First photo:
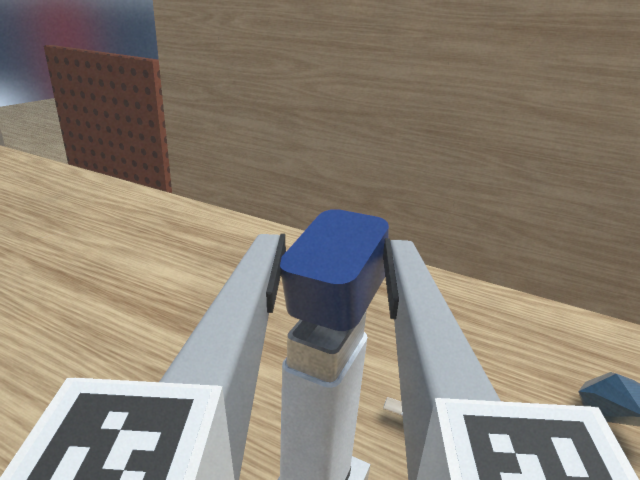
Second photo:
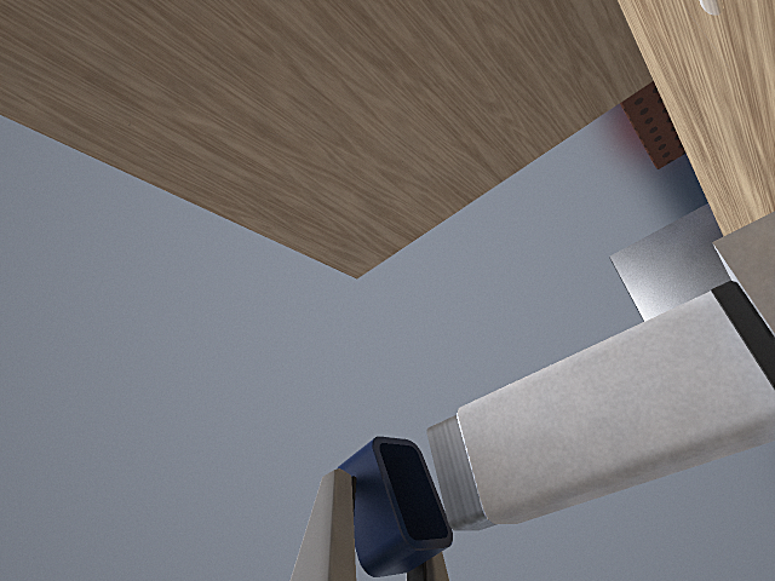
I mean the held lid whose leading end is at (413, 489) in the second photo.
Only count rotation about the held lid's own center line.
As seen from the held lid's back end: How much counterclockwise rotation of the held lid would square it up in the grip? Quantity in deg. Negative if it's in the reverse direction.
23
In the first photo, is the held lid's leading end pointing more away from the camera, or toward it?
Away
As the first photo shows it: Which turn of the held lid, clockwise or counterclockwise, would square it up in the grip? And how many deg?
23° counterclockwise
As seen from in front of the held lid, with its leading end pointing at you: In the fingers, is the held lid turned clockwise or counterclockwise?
Counterclockwise
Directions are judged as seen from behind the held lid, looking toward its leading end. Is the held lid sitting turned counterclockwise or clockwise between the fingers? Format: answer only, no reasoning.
Clockwise
